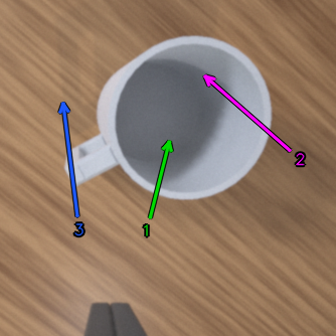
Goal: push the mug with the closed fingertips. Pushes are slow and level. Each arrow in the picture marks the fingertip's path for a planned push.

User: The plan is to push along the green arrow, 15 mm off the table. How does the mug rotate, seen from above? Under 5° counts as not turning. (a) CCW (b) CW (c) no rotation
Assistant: a
